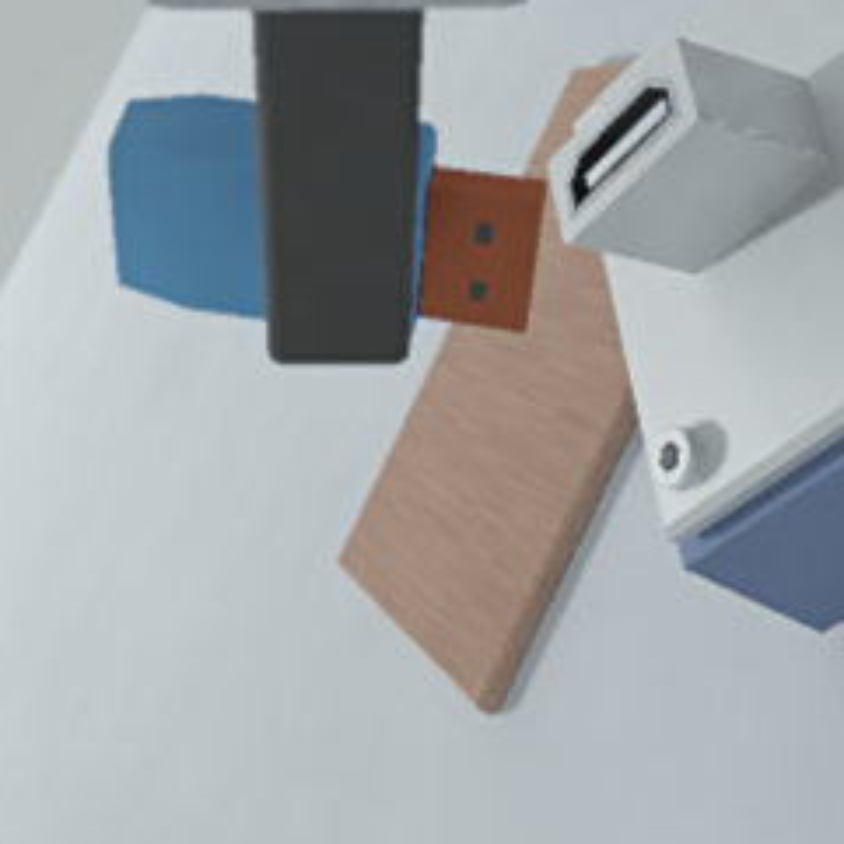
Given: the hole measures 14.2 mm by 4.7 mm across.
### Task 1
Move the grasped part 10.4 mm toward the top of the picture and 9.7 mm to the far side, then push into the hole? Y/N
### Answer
No. Tilt the grasped part's tail end 7° toward the top of the picture and 33° to the near side, pivoting on its tip. Twist it 9° clockwise, as seen from its tail end. Then make that move, and push it straight in.
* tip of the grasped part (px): (538, 251)
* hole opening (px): (618, 142)
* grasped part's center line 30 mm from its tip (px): (171, 200)
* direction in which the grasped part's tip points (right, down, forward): [0.98, 0.14, -0.15]
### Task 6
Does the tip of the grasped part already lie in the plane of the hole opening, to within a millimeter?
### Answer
no
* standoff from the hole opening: 11.0 mm
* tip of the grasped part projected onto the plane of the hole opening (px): (649, 278)
